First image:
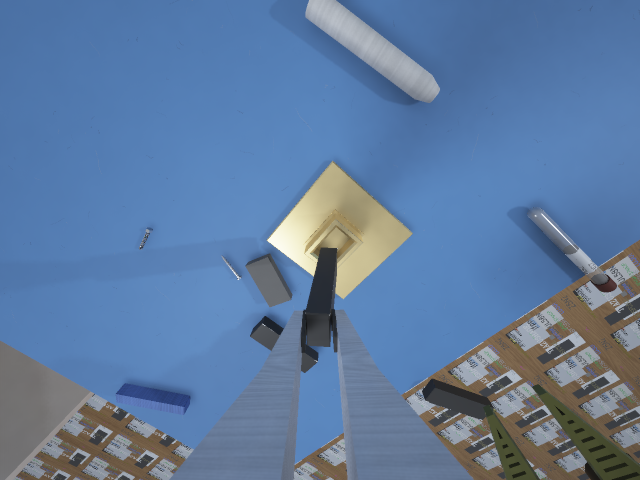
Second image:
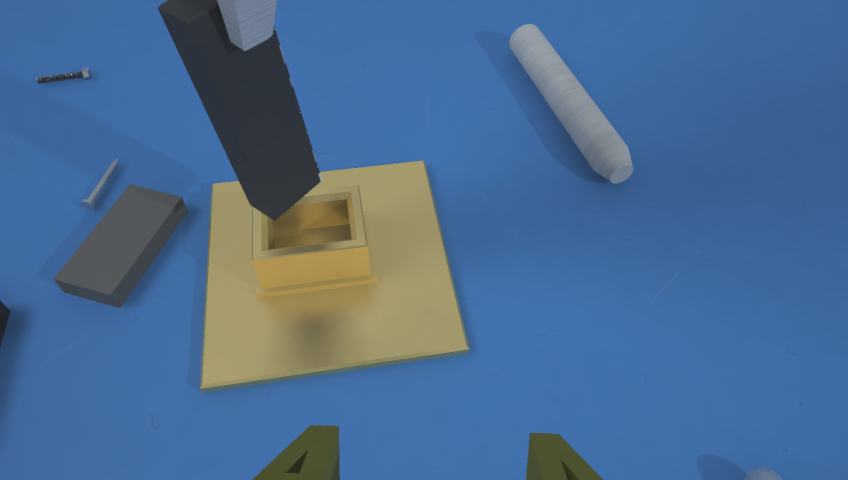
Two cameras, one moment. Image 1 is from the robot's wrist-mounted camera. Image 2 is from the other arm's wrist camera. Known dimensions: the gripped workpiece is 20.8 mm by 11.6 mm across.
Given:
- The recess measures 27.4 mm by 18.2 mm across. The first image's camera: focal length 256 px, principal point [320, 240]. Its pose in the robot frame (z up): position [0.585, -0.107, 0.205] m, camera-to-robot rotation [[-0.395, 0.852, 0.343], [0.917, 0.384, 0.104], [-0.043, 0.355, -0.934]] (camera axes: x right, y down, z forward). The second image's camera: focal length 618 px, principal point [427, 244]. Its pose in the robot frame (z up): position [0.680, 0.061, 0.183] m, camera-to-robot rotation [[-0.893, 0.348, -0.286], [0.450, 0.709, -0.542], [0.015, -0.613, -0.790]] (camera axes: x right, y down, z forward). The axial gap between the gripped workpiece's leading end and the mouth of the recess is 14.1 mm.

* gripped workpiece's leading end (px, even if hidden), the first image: [329, 260]
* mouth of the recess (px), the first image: [333, 248]
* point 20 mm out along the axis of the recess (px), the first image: [333, 259]
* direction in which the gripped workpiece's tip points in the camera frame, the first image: [0.11, -0.42, 0.90]
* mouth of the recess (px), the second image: [308, 220]
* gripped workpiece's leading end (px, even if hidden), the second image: [287, 193]
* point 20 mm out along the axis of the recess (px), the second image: [299, 178]
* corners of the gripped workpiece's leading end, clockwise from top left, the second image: [253, 205], [297, 168], [320, 181], [275, 220]
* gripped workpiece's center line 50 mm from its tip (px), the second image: [235, 61]
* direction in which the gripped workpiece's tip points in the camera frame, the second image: [0.08, 0.60, 0.79]
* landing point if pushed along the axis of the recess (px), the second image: [293, 222]
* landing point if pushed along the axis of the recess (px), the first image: [329, 252]
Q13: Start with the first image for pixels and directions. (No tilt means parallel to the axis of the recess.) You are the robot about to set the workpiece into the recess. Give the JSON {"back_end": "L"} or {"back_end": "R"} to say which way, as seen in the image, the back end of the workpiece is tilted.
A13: {"back_end": "L"}
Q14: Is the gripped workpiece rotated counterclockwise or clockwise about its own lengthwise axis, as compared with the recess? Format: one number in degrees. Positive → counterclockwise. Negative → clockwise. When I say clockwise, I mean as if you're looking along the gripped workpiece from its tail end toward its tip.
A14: 41.2
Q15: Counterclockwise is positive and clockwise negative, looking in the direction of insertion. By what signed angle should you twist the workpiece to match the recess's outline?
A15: -41.2°
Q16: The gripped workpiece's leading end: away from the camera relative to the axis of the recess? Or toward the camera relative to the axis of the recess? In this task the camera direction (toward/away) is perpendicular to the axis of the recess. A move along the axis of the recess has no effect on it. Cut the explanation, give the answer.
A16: away
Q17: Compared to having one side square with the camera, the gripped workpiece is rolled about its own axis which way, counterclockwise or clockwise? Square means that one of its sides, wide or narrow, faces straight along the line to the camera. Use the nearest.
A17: counterclockwise
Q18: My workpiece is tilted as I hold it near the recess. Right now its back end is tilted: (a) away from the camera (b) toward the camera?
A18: a
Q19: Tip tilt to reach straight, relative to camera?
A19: 3.9° away from the camera.
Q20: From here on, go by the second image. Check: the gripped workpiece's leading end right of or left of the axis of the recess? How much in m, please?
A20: left, 0.0047 m
